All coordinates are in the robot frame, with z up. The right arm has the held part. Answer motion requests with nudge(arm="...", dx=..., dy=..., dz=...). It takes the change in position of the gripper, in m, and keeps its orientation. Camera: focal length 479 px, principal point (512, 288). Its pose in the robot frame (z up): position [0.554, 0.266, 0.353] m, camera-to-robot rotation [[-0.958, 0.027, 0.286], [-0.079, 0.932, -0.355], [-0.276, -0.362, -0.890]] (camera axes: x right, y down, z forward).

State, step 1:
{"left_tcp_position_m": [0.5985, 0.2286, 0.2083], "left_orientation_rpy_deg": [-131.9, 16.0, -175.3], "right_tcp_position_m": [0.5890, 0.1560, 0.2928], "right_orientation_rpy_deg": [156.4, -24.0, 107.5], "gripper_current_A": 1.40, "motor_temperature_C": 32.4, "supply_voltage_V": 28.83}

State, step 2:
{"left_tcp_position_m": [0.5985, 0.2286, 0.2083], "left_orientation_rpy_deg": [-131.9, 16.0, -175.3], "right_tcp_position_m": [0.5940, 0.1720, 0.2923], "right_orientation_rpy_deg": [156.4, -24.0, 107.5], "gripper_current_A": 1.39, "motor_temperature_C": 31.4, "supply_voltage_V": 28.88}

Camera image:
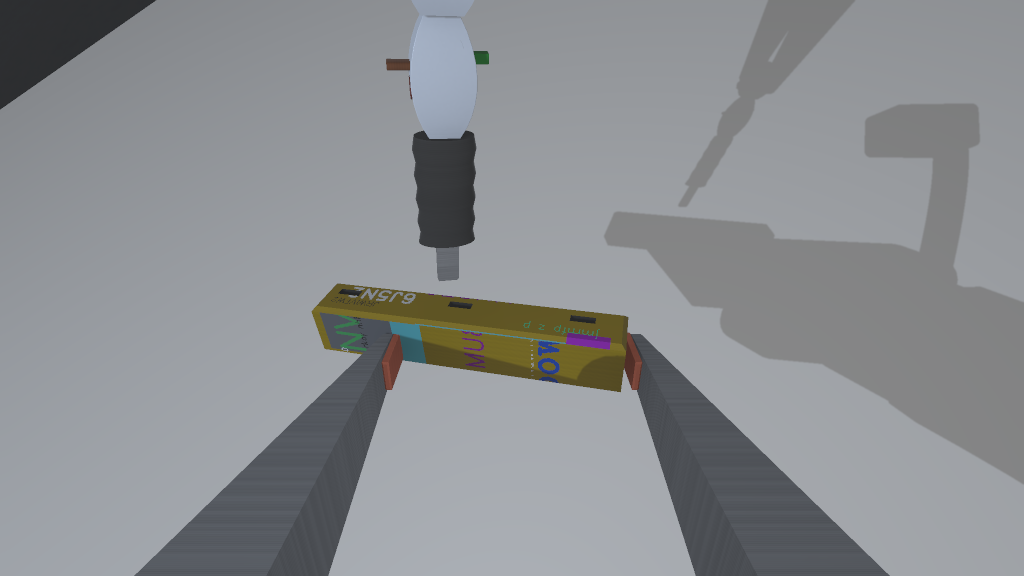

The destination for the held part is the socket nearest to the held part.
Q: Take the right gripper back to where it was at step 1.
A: nudge(arm="right", dx=-0.0050, dy=-0.0160, dz=0.0005)
